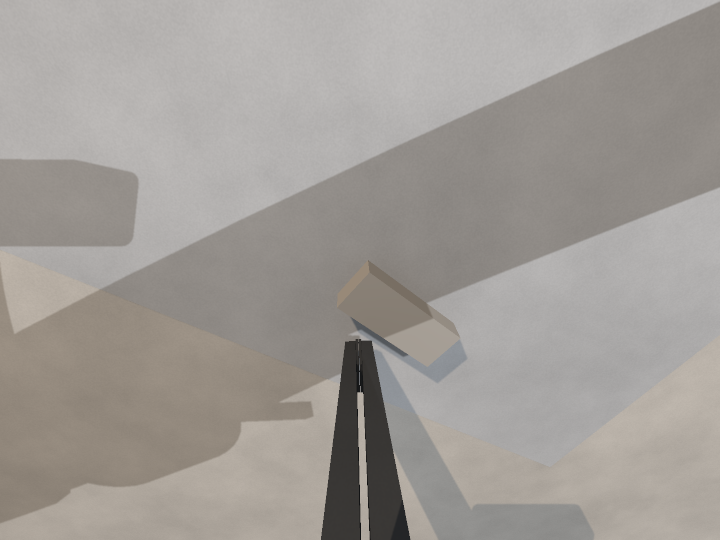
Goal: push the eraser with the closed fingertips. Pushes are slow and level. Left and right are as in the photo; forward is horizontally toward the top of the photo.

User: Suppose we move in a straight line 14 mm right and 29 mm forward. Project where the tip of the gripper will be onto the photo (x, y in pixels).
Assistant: (392, 297)

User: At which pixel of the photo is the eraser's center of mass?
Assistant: (398, 315)

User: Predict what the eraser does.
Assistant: It slides, and turns clockwise by about 45° (seen from above).

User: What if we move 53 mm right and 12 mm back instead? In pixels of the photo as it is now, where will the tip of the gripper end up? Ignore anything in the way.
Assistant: (470, 370)

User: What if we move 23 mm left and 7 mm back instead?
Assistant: (310, 365)
